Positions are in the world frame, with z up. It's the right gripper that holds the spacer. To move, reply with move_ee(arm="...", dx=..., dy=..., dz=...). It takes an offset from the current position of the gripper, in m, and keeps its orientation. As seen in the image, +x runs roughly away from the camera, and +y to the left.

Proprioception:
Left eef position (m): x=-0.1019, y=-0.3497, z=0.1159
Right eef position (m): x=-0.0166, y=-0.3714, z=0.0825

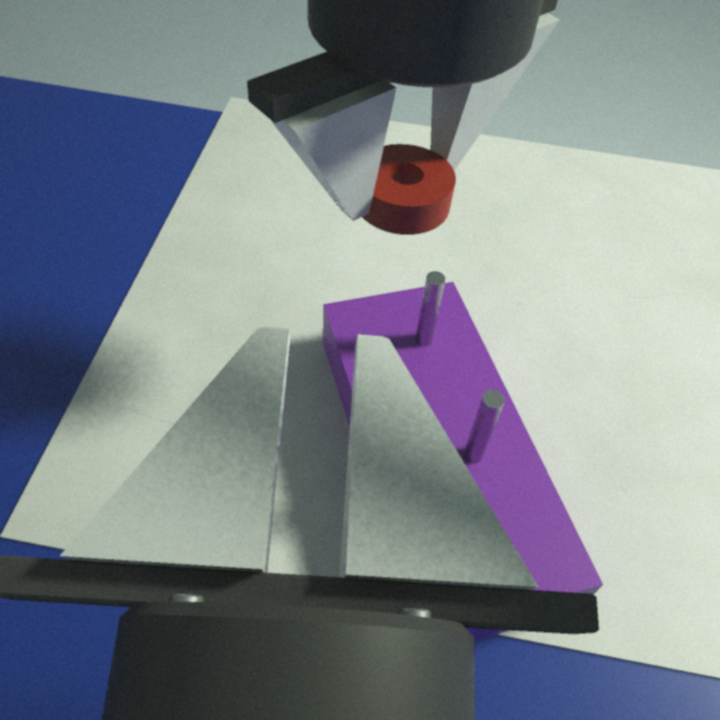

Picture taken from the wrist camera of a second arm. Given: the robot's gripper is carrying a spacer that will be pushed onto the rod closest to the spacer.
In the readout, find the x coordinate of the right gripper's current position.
-0.0166

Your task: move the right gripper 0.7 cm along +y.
move_ee(arm="right", dx=0.0000, dy=0.0070, dz=0.0000)

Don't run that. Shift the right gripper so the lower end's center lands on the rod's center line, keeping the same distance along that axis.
move_ee(arm="right", dx=-0.0085, dy=-0.0131, dz=0.0000)
